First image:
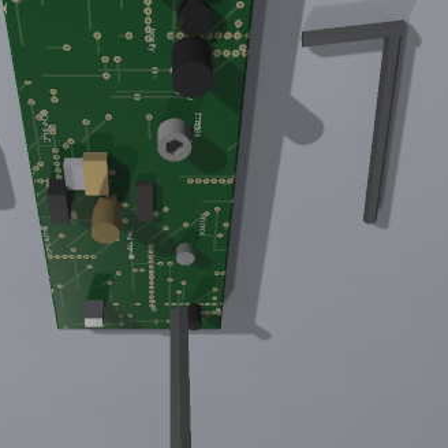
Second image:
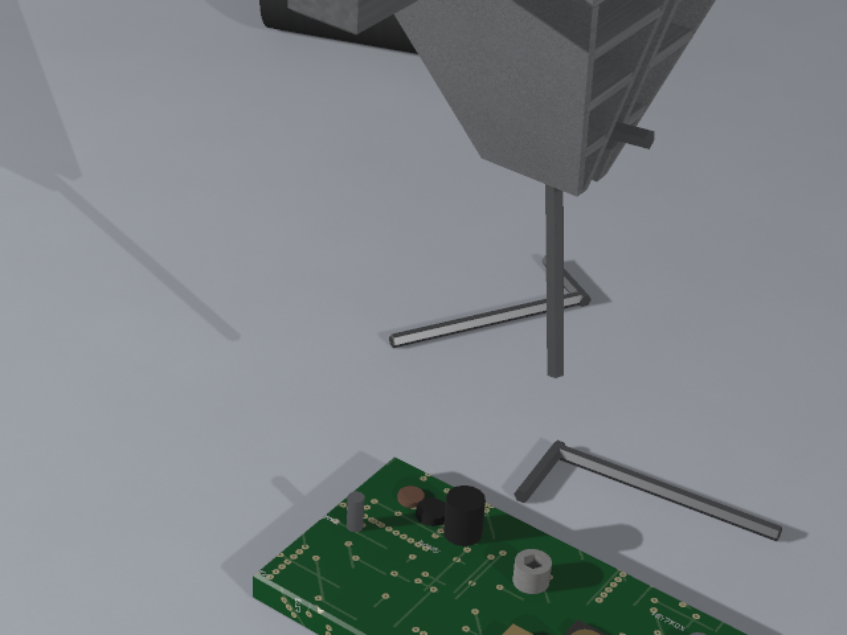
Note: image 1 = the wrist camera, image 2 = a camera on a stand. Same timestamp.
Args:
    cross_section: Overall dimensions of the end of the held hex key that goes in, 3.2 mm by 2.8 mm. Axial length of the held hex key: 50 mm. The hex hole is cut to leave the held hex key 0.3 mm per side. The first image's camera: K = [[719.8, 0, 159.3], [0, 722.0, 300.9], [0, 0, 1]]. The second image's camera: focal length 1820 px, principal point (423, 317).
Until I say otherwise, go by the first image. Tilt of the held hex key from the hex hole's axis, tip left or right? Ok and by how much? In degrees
right, 0.4 degrees
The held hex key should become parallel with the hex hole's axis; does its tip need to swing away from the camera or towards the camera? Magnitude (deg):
towards, 6.4 degrees
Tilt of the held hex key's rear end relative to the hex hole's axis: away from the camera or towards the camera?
towards
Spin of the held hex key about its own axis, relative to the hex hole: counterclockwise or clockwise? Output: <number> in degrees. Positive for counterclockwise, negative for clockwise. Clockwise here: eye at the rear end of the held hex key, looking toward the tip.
0.0
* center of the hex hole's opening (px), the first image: (174, 147)
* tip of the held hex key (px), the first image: (178, 313)
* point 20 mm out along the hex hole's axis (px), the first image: (176, 216)
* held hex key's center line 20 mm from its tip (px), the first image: (180, 414)
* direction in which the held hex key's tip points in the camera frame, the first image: [0.01, -0.67, 0.74]
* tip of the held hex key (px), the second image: (555, 373)
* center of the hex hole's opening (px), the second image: (533, 561)
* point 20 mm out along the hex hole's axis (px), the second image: (543, 477)
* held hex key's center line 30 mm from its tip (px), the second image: (554, 217)
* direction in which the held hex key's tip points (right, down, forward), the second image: [0.04, 0.85, 0.53]
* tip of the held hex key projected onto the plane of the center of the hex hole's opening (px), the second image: (533, 561)
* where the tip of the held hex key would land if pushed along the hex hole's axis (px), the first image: (174, 147)
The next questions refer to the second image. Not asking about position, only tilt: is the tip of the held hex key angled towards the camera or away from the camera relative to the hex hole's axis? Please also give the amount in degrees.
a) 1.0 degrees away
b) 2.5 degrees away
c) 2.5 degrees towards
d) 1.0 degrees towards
c
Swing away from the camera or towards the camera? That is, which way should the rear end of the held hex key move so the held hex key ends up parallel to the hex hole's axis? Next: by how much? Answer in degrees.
towards, 2.5 degrees
